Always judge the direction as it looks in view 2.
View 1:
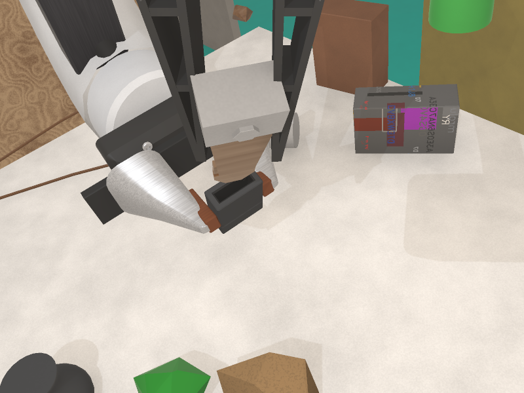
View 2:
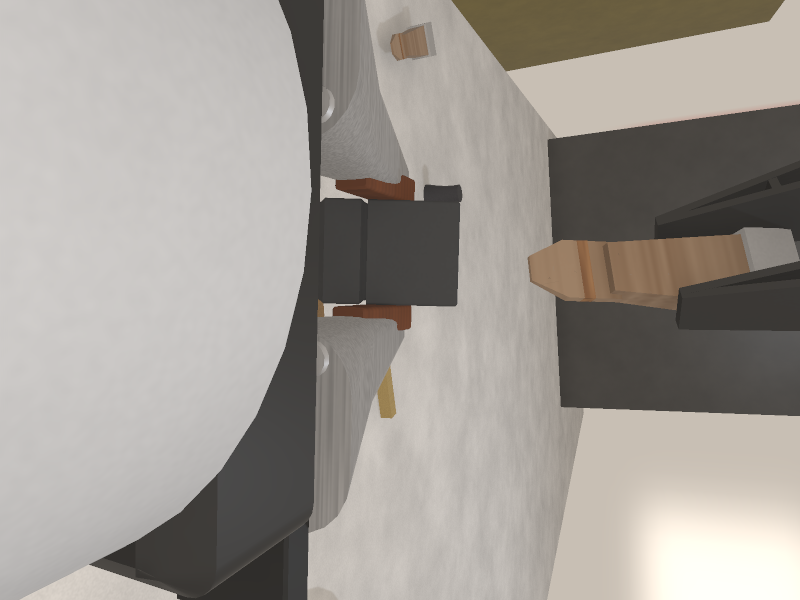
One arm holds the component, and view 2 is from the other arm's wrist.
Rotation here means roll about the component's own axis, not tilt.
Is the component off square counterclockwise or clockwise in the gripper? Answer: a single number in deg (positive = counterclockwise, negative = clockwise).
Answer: -14.5
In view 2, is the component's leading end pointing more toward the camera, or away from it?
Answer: toward
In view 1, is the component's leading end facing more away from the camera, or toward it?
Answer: away
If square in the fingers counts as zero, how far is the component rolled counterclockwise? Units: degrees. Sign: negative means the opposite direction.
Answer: -14.5
